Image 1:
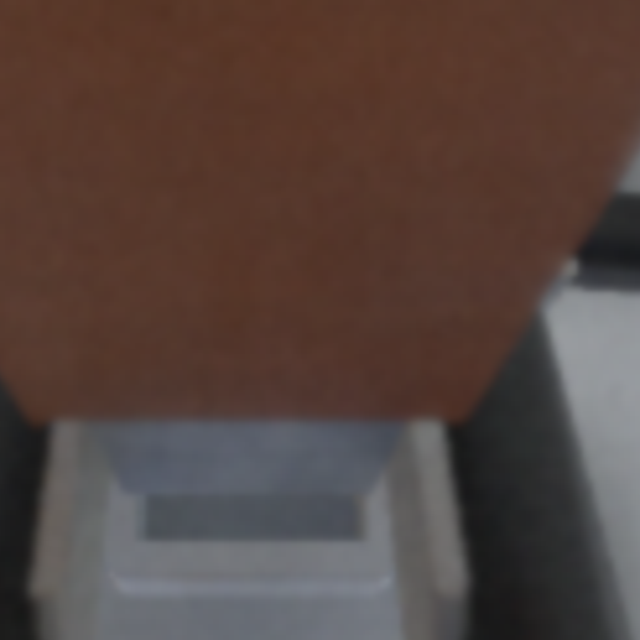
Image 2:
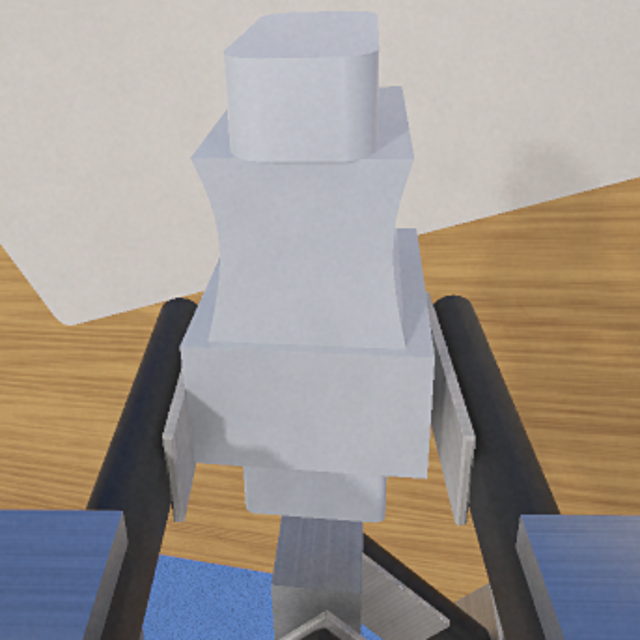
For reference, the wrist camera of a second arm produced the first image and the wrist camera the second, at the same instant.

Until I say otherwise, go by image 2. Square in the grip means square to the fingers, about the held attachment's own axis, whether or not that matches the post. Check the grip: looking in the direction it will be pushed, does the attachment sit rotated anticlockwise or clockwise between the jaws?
It sits rotated clockwise between the jaws.
